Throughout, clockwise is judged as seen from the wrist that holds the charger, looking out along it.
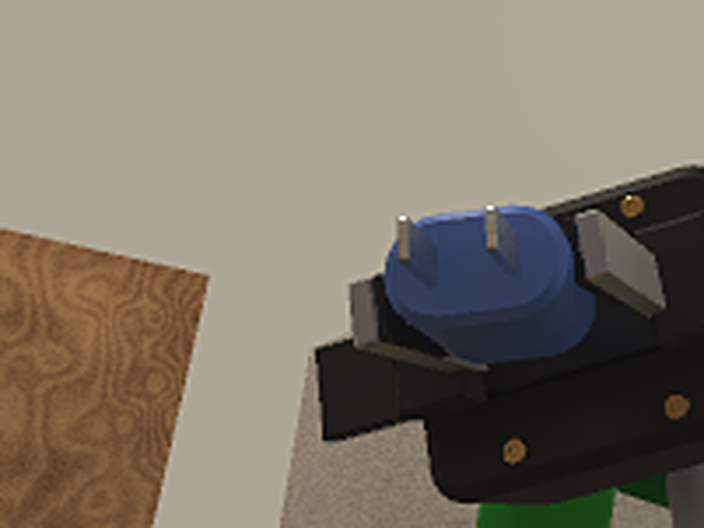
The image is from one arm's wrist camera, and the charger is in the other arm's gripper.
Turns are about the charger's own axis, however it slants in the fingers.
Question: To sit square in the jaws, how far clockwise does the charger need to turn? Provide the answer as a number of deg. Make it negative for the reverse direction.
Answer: +7
